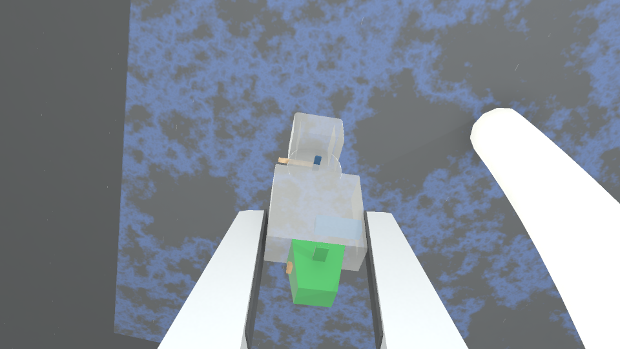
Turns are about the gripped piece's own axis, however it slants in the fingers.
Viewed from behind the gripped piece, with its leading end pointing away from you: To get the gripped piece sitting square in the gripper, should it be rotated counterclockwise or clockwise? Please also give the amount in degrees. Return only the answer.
Counterclockwise, 10 deg
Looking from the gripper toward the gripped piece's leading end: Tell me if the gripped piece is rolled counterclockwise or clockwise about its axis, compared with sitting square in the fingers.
Clockwise
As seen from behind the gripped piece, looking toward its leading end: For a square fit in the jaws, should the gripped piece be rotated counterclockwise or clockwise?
Counterclockwise
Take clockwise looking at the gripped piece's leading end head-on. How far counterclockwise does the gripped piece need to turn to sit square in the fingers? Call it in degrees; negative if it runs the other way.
-10
